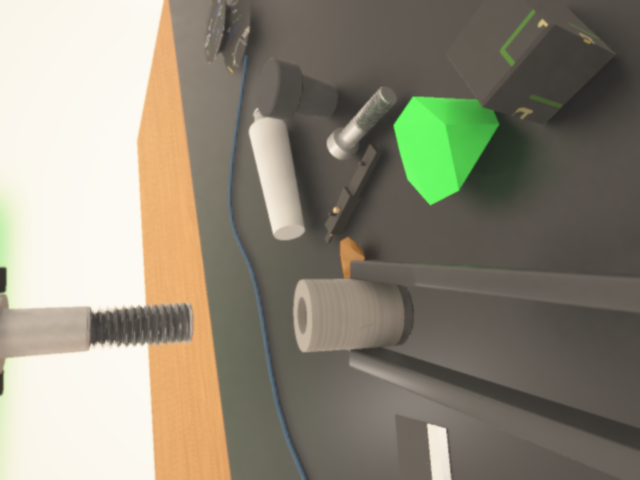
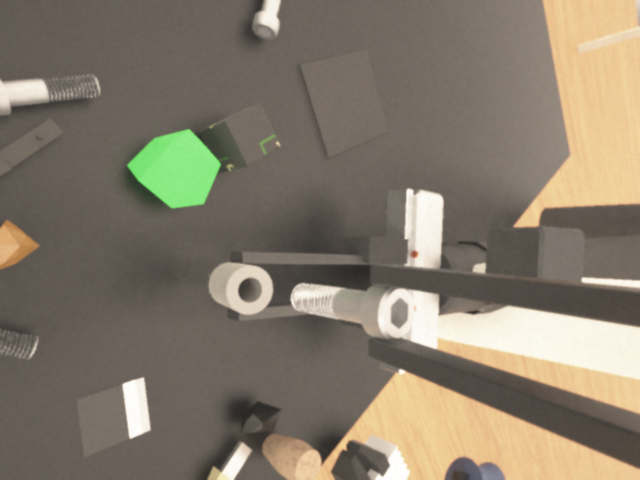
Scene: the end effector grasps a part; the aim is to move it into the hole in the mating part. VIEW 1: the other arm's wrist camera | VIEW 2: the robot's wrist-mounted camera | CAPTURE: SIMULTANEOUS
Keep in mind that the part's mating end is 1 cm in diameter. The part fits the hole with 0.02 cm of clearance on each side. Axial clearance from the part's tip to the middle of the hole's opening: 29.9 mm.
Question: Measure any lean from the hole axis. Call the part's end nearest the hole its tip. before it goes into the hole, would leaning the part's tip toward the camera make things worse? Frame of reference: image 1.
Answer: no
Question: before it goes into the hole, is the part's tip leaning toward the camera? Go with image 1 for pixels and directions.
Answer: no
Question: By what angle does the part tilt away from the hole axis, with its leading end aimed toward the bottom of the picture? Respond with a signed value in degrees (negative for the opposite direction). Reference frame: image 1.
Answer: -1
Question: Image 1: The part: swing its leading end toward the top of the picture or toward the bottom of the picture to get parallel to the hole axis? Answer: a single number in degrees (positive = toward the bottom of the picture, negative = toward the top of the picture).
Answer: 1
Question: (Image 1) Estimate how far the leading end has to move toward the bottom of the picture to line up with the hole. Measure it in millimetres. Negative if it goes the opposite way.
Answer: -0.6
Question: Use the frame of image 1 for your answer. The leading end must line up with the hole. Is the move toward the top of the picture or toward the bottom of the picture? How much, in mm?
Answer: 0.6 mm up
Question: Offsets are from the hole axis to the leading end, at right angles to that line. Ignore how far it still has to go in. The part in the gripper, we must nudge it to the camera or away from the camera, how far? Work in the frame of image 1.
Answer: Away from the camera, 8.1 mm.
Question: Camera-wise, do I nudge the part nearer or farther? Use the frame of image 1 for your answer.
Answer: farther
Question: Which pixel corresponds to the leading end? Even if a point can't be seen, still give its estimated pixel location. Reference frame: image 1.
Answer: [189, 322]
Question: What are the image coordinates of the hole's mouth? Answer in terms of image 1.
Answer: [302, 315]
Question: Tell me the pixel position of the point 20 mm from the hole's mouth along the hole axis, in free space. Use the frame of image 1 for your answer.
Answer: [228, 318]
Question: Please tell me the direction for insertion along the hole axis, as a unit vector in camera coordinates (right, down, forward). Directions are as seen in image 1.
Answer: [0.96, 0.01, 0.30]
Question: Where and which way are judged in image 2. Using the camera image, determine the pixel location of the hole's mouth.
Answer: [250, 290]
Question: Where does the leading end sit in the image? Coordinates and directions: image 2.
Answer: [301, 297]
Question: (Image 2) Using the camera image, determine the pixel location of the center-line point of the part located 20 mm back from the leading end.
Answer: [340, 303]
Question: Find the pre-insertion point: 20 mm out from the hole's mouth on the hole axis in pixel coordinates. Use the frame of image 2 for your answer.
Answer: [269, 296]
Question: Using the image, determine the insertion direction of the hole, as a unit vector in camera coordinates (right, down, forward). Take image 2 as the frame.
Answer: [-0.49, -0.01, 0.87]
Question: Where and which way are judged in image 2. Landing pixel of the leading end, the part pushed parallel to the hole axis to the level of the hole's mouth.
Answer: [268, 288]
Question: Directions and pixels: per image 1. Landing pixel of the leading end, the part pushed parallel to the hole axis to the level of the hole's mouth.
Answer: [310, 317]
